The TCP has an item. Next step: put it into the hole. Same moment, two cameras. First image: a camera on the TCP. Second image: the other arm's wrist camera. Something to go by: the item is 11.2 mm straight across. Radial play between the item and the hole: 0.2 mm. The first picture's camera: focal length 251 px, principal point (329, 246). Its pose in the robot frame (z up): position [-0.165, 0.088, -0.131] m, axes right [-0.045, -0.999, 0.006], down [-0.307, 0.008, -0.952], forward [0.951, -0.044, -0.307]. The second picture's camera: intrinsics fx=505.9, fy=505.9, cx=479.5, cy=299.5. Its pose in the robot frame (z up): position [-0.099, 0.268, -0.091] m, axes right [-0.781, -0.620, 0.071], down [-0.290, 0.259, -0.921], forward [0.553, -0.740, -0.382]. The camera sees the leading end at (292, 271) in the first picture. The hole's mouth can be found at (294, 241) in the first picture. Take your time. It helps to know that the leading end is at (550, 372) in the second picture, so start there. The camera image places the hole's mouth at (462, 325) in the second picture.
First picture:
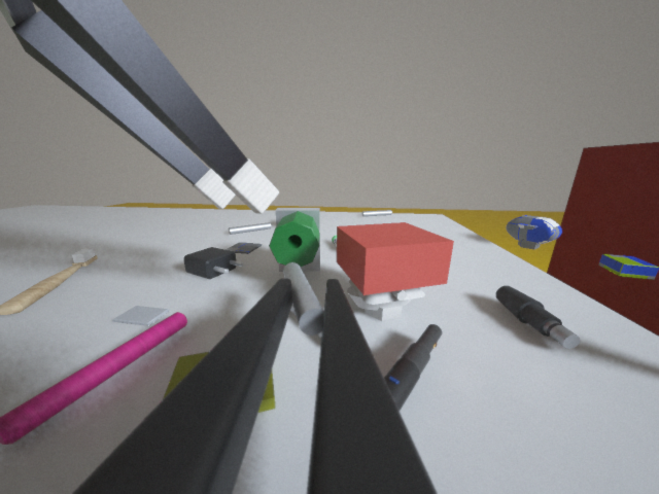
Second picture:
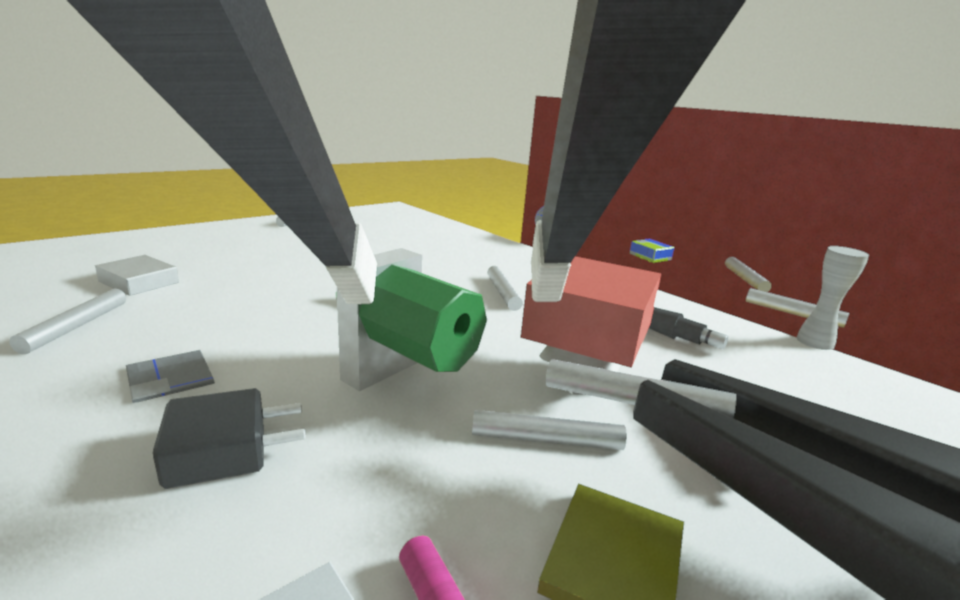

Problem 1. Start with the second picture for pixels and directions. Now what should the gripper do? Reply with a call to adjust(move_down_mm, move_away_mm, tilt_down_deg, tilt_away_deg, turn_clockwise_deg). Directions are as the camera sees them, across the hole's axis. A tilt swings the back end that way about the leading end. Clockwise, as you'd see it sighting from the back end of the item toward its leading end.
adjust(-4.0, -4.8, 12, -8, 0)

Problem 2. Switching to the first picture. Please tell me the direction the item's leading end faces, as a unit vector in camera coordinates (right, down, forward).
[-0.26, -0.20, 0.94]

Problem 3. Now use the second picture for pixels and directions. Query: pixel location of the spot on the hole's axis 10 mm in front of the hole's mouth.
(479, 332)

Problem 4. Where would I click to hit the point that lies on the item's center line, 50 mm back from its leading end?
(681, 399)

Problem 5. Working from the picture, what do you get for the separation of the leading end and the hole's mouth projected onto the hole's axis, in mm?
46 mm

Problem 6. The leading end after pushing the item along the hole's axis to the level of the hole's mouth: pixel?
(464, 335)

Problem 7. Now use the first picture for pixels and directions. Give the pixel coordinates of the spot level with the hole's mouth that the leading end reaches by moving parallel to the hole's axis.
(297, 248)

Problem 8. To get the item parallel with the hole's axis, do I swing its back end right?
No

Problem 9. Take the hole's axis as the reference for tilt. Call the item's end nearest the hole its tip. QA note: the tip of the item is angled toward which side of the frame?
Left
